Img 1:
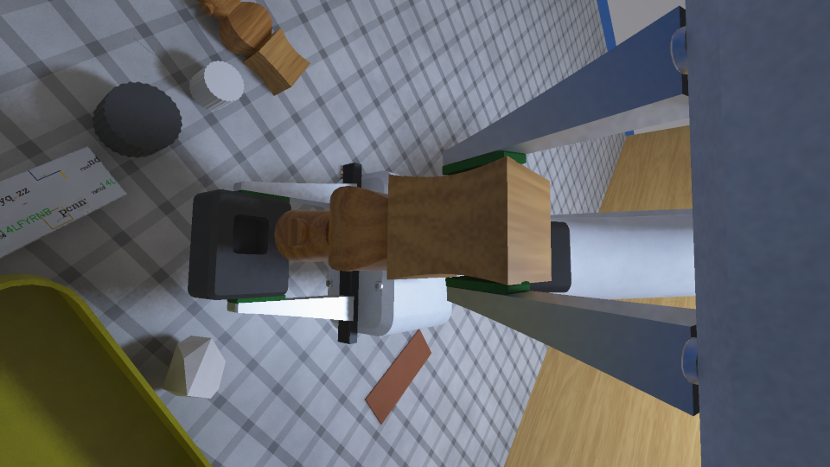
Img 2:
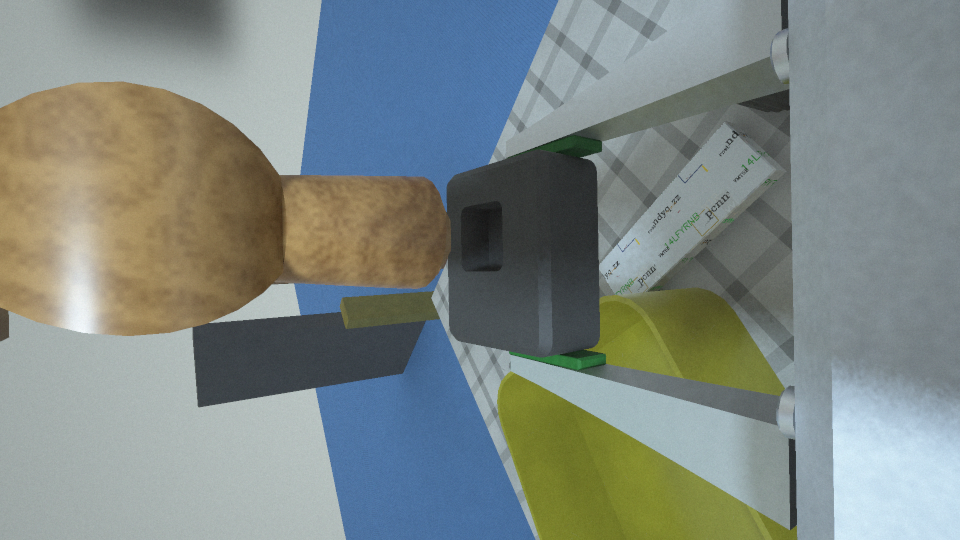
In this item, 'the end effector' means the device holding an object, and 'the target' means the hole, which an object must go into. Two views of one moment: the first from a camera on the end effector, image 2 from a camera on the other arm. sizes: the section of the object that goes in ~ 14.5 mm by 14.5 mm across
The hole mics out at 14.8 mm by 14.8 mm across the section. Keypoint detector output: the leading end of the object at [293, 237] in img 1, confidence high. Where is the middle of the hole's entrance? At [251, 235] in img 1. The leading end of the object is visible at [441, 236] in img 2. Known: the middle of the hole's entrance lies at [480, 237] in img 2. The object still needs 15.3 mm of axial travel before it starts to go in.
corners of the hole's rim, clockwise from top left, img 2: [460, 207], [501, 199], [503, 271], [461, 271]
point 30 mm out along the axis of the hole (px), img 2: [348, 233]
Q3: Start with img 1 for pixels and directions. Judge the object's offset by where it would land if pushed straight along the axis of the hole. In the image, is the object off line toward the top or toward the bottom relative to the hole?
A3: Toward the bottom
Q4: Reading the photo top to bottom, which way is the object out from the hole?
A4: Toward the bottom
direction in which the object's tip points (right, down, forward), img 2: [0.79, -0.02, 0.61]
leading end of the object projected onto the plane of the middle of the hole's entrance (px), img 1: [269, 238]
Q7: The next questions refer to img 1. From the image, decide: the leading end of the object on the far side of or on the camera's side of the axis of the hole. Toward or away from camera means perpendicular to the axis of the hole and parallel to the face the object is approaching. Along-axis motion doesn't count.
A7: far side
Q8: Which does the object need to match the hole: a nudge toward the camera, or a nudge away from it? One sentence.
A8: It needs a nudge toward the camera.
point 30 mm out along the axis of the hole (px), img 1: [301, 232]
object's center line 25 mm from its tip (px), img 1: [340, 234]
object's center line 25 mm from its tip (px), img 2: [301, 232]
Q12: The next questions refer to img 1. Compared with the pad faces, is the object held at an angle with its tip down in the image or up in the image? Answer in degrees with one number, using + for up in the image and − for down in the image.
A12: 0
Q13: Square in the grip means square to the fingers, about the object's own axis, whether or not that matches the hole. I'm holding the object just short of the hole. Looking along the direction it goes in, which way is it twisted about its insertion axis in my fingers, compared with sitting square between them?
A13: Clockwise
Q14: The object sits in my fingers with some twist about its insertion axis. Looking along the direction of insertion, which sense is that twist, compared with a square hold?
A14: Clockwise
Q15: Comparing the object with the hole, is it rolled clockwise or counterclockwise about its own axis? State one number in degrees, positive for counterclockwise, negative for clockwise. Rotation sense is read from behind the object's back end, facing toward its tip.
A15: 0
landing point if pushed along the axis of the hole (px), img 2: [504, 238]
